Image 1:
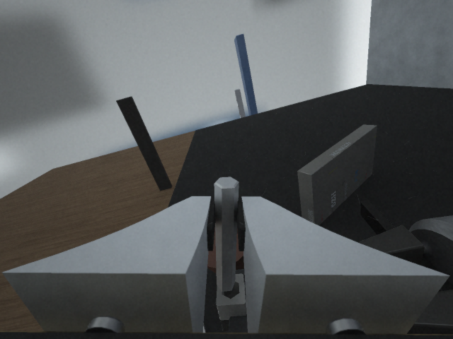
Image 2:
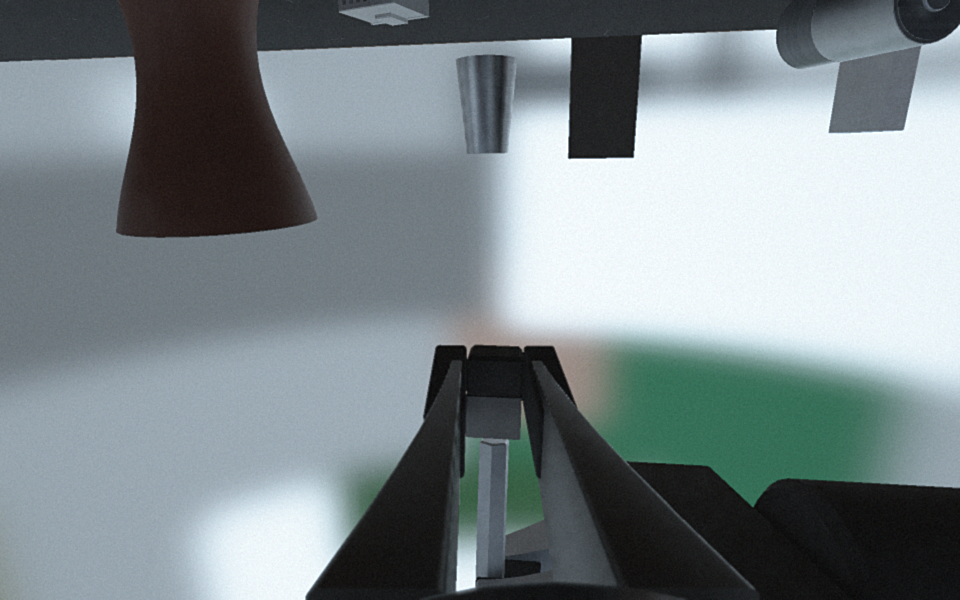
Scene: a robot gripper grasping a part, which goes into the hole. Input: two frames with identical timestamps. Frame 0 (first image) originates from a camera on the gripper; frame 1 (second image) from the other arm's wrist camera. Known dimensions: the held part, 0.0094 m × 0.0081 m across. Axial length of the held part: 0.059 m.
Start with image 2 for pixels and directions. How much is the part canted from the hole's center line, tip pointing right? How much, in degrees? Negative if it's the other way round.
0
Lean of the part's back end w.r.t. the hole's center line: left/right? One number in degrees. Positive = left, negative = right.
0
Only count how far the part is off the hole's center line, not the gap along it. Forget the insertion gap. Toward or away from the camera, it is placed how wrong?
Too far away from the camera
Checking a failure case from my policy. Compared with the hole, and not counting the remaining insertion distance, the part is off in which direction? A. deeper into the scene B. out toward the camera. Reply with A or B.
A
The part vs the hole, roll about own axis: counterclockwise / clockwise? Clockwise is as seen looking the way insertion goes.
Clockwise
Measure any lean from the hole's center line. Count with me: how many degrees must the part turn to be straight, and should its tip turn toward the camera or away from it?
8 degrees, toward the camera.
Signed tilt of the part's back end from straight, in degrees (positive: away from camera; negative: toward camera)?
-8°
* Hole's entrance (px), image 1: (230,288)
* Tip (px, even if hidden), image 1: (225,283)
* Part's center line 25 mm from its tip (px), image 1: (226,247)
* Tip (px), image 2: (494,439)
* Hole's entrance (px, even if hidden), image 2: (493,428)
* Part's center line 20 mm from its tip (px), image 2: (492,504)
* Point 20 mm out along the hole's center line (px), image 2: (492,490)
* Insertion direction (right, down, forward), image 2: [0.02, -0.99, -0.17]
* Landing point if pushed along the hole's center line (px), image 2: (494,425)
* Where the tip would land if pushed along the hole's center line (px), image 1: (227,289)
